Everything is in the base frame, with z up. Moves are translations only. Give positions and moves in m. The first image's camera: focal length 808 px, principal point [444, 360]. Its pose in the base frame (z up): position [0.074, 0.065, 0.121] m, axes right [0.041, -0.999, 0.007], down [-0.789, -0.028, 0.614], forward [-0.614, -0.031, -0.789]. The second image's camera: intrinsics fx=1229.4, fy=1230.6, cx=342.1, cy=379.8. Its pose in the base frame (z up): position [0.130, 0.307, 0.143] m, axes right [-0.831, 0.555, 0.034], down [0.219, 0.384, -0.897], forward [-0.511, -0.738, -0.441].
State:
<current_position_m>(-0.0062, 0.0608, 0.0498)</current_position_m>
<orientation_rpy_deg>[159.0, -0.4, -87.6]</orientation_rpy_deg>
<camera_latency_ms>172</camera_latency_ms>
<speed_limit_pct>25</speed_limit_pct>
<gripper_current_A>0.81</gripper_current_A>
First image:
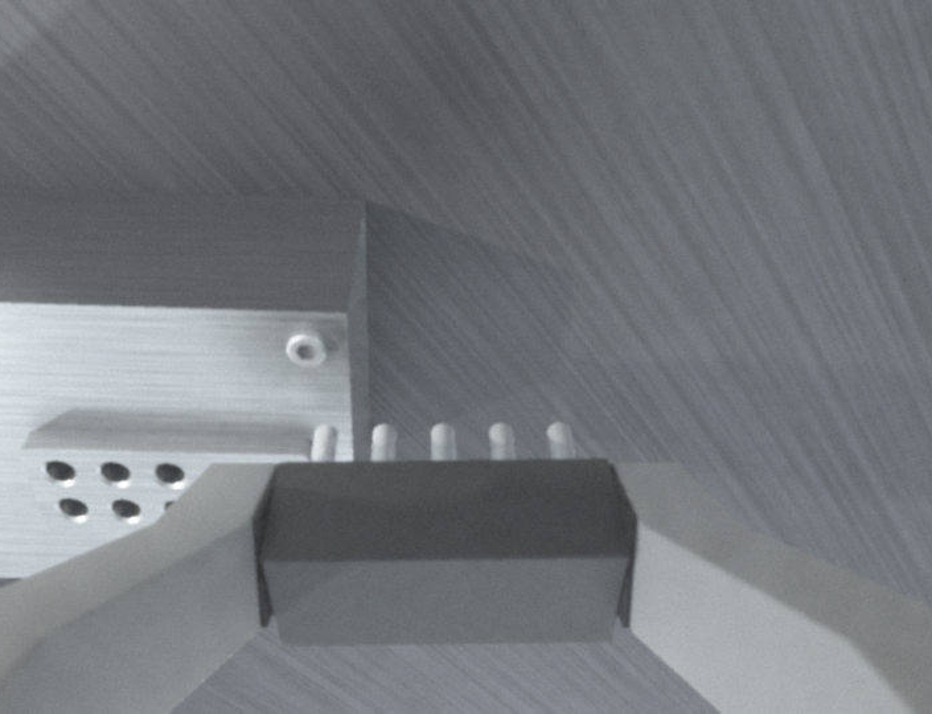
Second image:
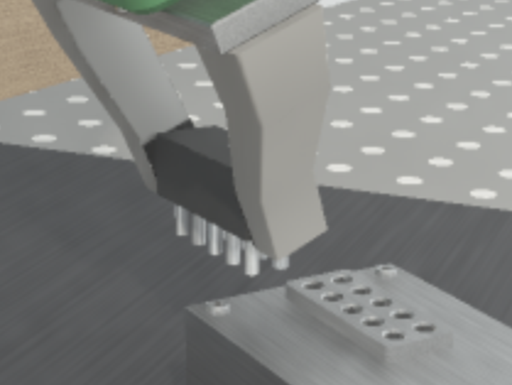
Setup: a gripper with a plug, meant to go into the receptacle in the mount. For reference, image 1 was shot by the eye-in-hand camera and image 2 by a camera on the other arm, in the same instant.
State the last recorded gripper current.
0.81 A

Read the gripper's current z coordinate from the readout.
0.0498 m

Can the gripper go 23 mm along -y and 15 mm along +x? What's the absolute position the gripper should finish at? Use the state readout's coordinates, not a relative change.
(0.0088, 0.0378, 0.0498)
